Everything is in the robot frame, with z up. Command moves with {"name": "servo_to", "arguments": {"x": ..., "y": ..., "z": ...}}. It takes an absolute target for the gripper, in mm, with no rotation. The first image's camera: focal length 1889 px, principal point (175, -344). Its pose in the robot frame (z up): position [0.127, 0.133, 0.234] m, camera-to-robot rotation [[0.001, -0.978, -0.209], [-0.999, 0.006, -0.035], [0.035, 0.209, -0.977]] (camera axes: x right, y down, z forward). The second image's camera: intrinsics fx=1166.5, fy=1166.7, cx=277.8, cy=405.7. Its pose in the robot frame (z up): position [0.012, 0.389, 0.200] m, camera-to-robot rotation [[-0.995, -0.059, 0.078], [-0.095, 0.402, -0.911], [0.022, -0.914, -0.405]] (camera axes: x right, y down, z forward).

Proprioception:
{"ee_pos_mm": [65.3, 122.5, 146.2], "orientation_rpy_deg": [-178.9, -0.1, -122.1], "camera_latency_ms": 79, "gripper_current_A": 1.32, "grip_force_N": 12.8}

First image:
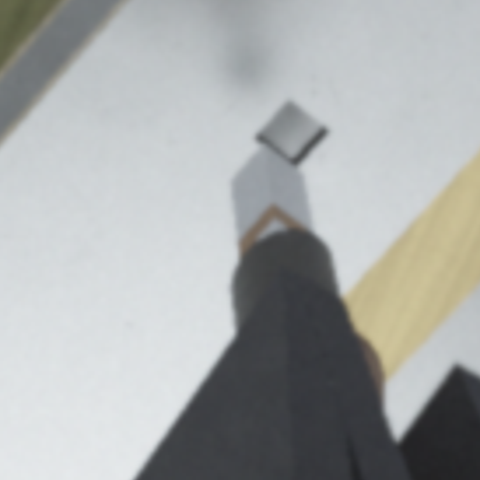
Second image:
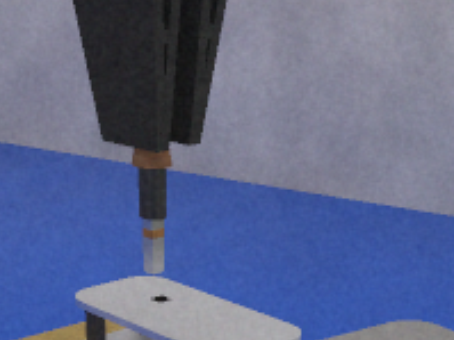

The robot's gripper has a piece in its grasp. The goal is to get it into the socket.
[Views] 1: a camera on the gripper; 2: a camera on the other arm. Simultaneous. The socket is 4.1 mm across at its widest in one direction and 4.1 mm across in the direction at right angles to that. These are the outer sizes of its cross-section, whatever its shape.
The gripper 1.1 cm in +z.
{"name": "servo_to", "arguments": {"x": 65.3, "y": 122.5, "z": 157.2}}
